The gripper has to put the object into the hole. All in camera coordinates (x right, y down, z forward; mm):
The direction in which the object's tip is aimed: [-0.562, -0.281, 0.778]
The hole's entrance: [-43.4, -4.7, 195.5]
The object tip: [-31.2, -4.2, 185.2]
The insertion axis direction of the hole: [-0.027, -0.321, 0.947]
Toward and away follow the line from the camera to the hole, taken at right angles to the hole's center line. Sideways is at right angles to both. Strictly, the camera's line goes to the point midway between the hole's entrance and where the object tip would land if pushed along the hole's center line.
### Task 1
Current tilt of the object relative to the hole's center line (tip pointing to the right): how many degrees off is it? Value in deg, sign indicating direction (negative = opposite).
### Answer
-28
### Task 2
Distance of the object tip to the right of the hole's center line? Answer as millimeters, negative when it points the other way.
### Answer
+8.9
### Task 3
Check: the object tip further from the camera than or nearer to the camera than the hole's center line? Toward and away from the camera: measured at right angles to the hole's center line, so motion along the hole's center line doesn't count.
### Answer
nearer
